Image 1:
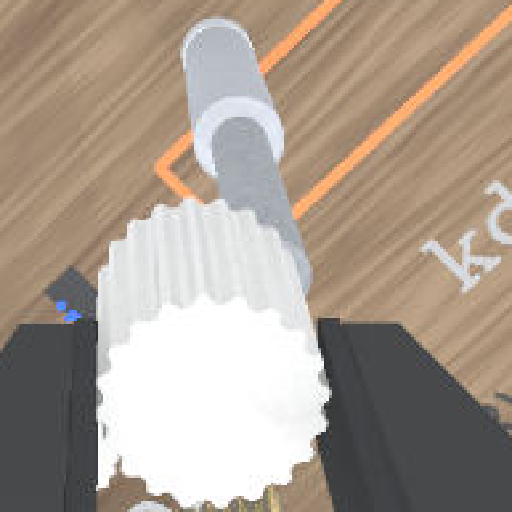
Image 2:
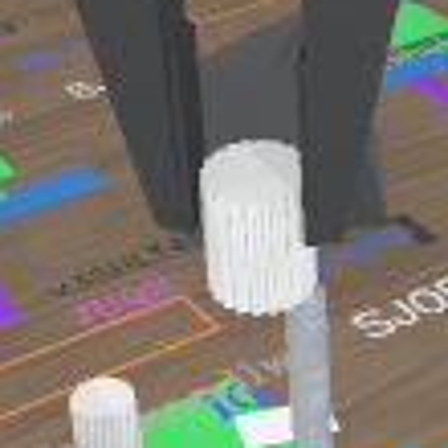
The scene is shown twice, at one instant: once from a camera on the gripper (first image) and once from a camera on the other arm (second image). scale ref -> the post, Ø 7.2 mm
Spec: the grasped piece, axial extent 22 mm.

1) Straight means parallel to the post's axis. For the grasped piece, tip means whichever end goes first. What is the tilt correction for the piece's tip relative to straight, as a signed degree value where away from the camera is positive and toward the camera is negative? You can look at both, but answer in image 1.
+6°
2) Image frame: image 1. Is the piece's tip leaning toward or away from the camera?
It's leaning toward the camera.
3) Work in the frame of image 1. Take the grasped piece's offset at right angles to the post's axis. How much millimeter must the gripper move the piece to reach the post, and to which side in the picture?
6.9 mm to the right
